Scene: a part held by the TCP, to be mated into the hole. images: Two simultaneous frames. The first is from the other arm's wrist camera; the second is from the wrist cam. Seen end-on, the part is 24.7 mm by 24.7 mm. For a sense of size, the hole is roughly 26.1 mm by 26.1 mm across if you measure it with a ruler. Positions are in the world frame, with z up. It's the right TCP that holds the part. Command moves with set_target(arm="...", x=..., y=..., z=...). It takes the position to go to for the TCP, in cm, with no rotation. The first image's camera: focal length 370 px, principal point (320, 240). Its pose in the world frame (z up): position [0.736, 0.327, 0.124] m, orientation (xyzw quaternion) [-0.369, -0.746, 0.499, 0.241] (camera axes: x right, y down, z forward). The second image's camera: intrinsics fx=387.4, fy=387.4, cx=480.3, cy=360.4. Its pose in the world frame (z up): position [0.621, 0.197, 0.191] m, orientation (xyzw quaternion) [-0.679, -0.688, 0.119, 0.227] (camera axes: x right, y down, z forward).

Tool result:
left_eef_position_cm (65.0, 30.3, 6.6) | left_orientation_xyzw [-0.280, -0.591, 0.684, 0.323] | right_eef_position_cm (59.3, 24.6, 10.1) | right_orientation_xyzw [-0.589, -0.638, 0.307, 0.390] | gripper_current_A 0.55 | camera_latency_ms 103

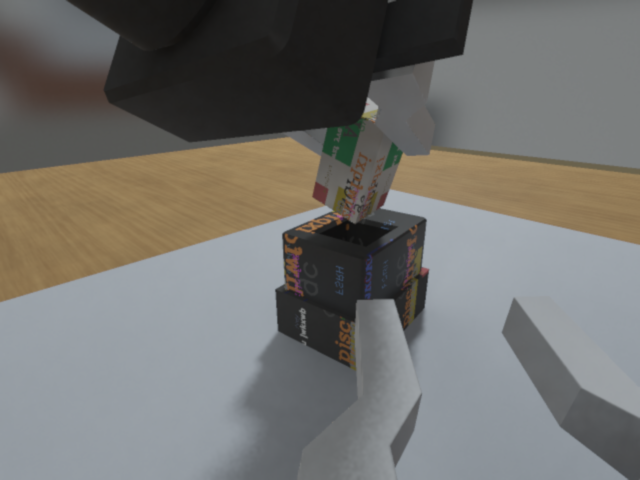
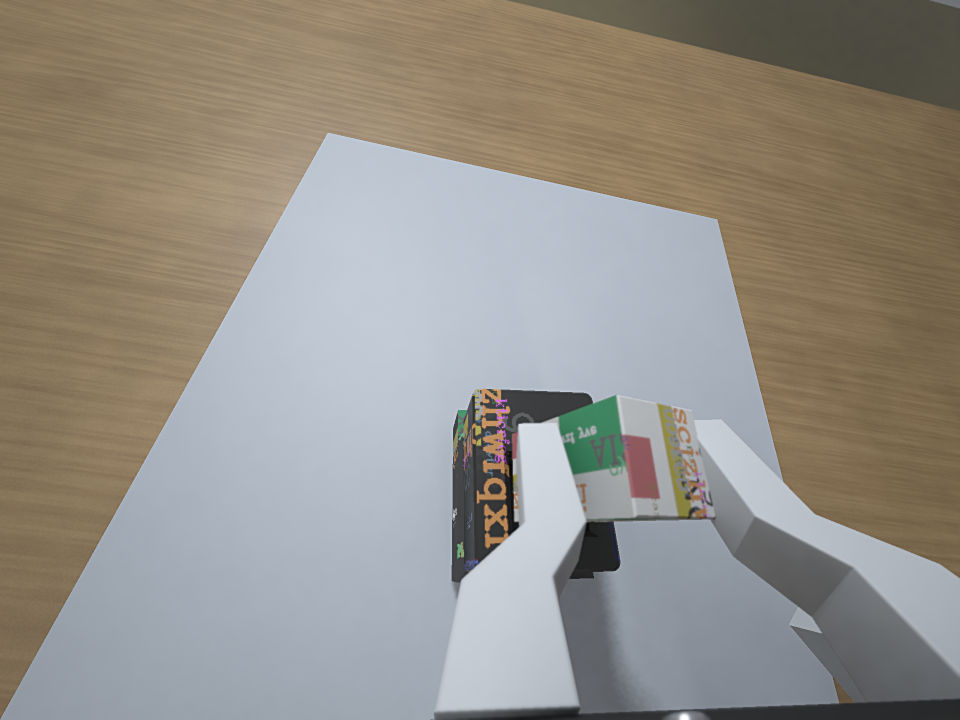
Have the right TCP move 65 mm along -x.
set_target(arm="right", x=52.8, y=24.6, z=10.1)
